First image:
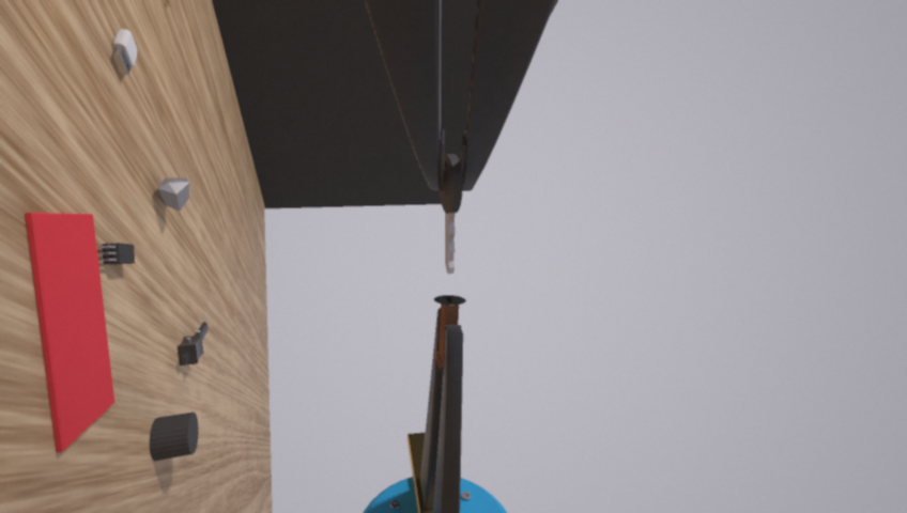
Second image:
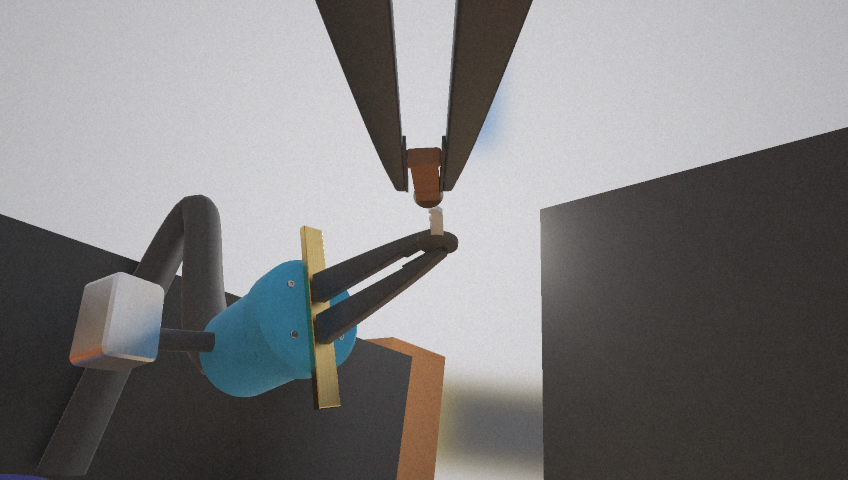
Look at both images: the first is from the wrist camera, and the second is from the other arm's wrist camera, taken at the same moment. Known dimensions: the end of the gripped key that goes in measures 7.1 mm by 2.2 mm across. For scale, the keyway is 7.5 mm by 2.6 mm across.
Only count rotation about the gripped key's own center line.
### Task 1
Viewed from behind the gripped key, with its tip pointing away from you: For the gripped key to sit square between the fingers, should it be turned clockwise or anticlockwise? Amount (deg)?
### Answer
clockwise, 16.0°
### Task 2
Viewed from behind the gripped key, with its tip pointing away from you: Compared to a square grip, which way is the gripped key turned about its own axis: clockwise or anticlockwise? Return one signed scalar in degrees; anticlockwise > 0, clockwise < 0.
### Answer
16.0
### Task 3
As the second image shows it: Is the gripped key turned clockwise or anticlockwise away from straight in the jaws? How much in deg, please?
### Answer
clockwise, 16.0°
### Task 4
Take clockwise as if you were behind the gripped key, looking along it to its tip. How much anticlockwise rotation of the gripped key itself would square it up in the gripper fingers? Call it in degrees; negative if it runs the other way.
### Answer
-16.0
